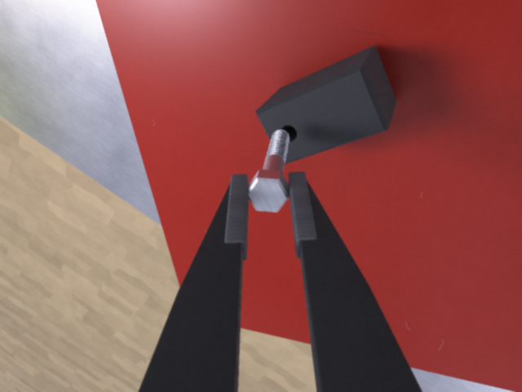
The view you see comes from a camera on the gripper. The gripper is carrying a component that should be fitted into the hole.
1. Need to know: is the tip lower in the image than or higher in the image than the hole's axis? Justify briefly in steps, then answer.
Tip at [280, 137], hole at [288, 133]
Gap along the axis ≈ 11.7 mm
Pushed straight in, it lands at [288, 127]
Its miss has a component of 5.8 px toward the top of the picture
Scale that way ≈ 2.0 px/mm
Offset = 5.8 / 2.0 = 2.9 mm
So: Higher

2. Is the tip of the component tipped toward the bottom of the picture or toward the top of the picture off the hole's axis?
Down

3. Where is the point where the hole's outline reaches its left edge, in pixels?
[280, 132]

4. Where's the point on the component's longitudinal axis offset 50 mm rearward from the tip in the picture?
[268, 192]

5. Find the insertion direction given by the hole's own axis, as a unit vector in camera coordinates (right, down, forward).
[0.36, -0.51, 0.78]

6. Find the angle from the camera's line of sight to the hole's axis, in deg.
29 degrees

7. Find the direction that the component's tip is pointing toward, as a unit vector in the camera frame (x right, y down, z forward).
[0.13, -0.49, 0.86]

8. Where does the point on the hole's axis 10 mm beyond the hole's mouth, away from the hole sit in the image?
[281, 142]

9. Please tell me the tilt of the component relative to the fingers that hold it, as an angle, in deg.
9 degrees
